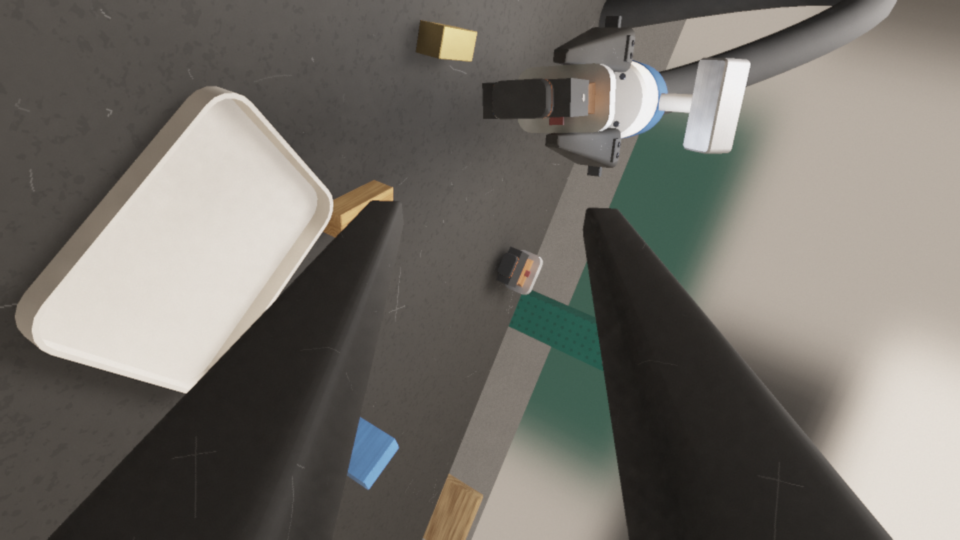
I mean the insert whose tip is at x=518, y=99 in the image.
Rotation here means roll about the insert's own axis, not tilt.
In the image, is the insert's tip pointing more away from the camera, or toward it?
toward
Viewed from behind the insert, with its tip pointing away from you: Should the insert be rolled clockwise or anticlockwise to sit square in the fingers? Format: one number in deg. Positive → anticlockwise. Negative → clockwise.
5.5
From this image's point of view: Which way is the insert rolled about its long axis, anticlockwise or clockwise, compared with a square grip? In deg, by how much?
anticlockwise, 5.5°
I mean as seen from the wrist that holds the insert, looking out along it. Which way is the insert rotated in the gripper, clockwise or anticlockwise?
clockwise
